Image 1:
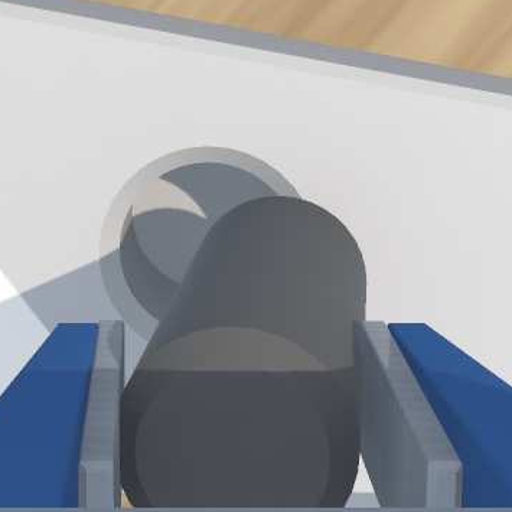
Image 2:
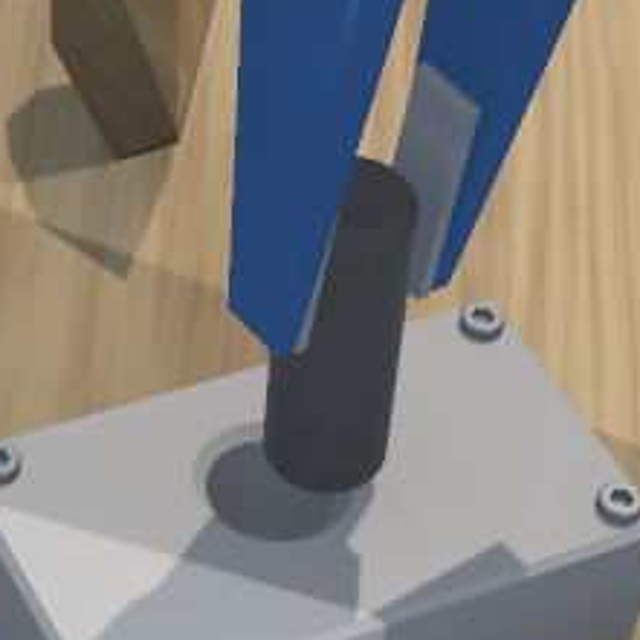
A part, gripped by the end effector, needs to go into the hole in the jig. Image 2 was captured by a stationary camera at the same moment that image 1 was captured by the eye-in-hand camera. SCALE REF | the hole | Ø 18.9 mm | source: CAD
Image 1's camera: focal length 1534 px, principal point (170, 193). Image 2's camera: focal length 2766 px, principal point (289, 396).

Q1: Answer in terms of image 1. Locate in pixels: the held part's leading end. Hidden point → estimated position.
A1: (280, 276)
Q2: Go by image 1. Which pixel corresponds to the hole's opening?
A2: (208, 254)
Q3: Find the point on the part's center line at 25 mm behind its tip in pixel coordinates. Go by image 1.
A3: (261, 345)
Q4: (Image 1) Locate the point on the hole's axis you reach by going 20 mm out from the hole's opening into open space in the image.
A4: (203, 303)
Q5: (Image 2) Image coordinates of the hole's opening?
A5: (273, 480)
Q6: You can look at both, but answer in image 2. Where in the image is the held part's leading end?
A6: (324, 453)
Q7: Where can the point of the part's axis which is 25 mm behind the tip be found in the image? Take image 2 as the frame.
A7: (336, 335)
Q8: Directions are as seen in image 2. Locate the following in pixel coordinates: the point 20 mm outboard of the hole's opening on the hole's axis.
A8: (291, 382)
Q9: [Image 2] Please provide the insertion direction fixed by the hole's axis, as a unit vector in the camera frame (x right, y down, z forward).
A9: [-0.13, 0.69, 0.72]
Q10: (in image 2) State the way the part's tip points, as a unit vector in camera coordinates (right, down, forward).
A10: [-0.06, 0.65, 0.76]
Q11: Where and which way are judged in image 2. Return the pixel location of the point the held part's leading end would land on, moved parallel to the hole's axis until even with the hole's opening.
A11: (321, 467)
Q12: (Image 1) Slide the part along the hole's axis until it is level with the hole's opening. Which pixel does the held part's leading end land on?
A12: (279, 269)
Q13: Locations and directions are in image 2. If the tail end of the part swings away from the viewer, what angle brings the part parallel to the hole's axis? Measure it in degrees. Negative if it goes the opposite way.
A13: 4
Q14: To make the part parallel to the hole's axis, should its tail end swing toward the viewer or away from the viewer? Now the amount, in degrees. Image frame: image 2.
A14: 4° away
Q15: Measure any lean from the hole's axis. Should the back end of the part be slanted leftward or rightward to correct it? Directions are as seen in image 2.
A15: It should be slanted rightward.
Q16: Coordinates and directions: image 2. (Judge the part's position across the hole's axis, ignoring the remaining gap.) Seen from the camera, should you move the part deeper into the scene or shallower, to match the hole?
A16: Shallower
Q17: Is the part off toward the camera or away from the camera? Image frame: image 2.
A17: away from the camera
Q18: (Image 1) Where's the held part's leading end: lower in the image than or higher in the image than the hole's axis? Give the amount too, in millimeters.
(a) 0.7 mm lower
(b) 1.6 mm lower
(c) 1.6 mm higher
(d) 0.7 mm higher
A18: b
